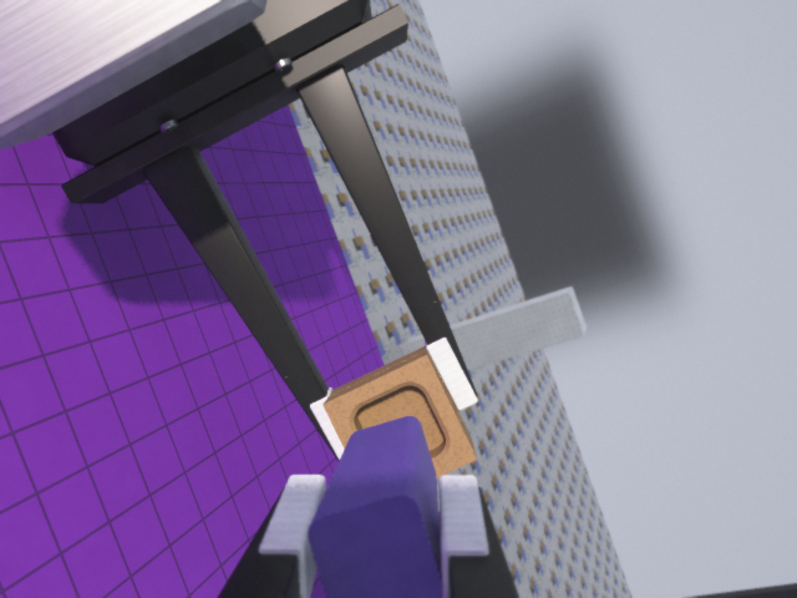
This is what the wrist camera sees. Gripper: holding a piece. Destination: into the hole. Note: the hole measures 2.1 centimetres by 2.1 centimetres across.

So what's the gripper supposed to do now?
Turn the piece 9° counterclockwise, as seen from its back end. Then push it straight in.
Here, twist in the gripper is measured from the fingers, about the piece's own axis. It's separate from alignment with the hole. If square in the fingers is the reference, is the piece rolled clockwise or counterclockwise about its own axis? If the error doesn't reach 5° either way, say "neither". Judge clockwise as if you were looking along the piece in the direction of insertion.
counterclockwise
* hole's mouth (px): [399, 432]
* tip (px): [392, 459]
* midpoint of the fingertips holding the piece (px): [382, 503]
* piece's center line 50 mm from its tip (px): [376, 554]
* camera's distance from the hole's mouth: 17.9 cm
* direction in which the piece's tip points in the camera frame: [0.04, -0.04, 1.00]
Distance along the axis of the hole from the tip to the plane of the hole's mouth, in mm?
Can't tell exactly when looking along the axis: about 16 to 35 mm. A side view would help.
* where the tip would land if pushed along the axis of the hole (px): [397, 429]
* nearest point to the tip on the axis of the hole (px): [394, 462]
